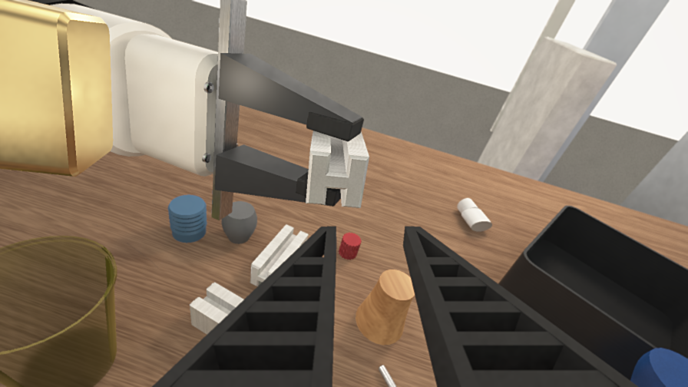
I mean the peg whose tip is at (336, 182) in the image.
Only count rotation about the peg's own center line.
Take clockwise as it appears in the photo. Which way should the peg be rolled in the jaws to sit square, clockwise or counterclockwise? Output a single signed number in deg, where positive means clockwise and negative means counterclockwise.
5.1
